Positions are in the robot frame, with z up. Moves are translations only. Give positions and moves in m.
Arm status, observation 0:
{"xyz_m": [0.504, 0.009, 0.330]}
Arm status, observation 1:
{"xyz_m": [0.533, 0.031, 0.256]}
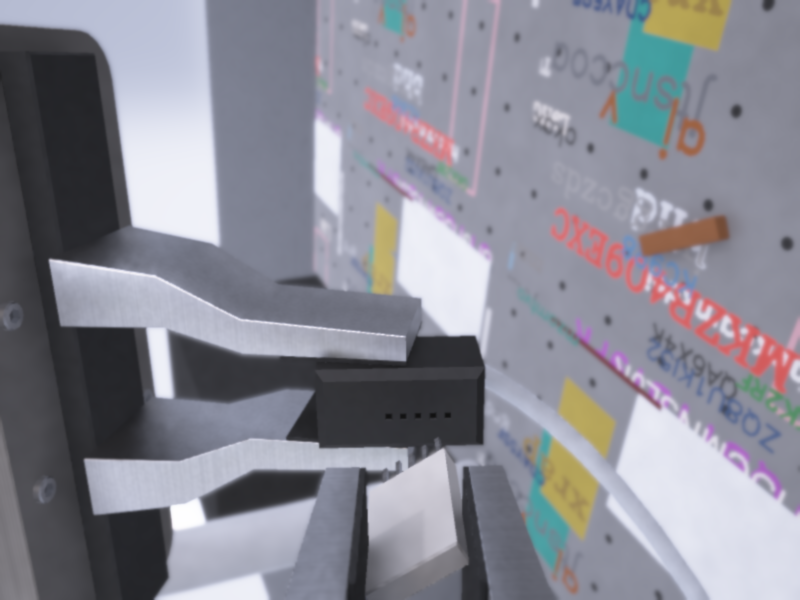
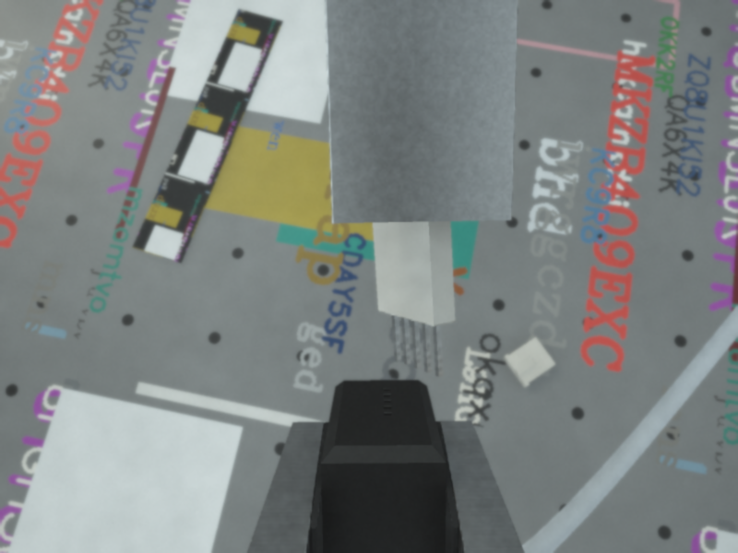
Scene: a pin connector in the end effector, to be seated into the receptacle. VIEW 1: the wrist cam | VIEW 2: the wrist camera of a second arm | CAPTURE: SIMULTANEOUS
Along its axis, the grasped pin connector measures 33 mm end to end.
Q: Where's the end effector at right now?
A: [0.533, 0.031, 0.256]
